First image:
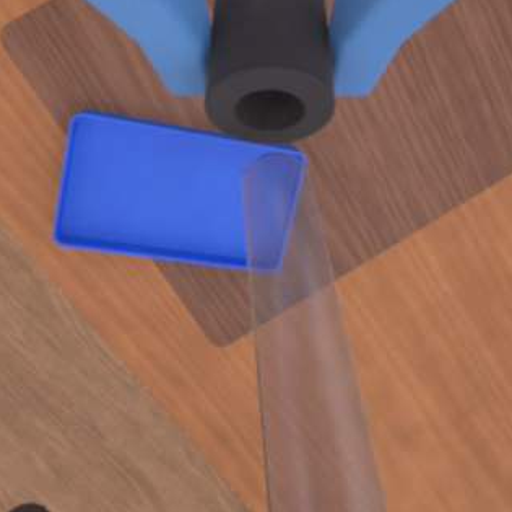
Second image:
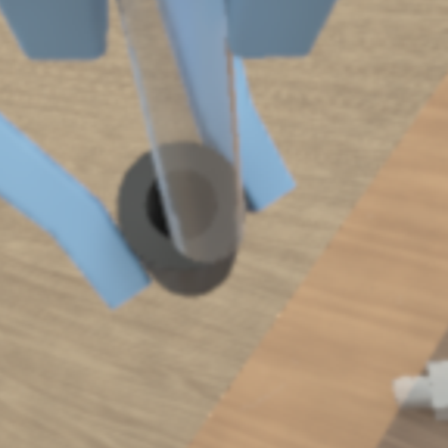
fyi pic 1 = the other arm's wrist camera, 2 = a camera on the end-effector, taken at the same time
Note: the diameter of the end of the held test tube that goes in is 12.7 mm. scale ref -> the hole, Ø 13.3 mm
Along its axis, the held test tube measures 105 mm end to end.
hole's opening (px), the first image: [269, 111]
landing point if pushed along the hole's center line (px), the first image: [274, 133]
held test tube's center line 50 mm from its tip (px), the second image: [183, 66]

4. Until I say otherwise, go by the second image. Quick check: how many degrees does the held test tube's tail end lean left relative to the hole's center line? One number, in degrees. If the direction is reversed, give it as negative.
3

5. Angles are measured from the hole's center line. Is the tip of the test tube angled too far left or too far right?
Too far right

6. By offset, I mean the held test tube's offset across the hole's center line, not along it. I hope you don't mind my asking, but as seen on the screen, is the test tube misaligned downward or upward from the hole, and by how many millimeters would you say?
Downward, 5.9 mm

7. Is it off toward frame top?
No
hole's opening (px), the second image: [181, 204]
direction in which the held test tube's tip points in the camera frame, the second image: [0.09, 0.55, 0.83]
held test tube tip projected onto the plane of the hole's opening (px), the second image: [208, 236]
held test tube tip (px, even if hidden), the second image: [208, 230]
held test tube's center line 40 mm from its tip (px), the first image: [312, 415]
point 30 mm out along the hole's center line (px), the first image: [269, 277]
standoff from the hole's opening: 9.0 mm
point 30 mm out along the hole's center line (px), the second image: [175, 172]

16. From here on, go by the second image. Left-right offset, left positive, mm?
-5.0 mm

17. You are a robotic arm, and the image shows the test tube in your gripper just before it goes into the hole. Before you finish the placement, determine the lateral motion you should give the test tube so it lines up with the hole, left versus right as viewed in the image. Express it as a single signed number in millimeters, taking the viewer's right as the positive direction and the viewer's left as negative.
-5.0 mm
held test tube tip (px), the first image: [274, 174]

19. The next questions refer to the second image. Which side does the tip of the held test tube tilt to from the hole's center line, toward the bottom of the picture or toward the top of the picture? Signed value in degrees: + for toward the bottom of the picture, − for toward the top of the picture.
16

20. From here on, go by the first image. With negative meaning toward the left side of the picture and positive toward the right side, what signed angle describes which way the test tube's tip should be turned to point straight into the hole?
+6°

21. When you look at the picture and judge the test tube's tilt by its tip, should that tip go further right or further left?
The tip should go further right.
